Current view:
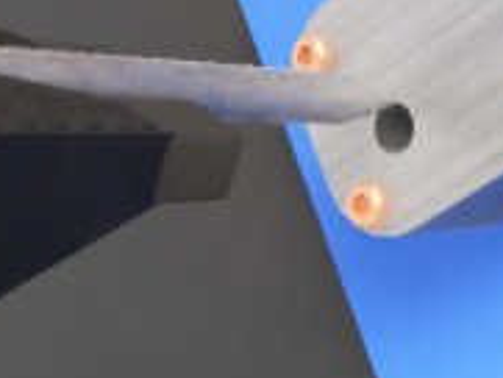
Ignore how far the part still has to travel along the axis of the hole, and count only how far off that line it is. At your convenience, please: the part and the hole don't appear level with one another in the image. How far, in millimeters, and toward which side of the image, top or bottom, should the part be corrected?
Toward the bottom, 3 mm
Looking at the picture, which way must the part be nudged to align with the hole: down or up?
Down
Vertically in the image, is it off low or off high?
High
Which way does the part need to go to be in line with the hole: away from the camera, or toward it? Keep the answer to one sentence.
It needs to go away from the camera.
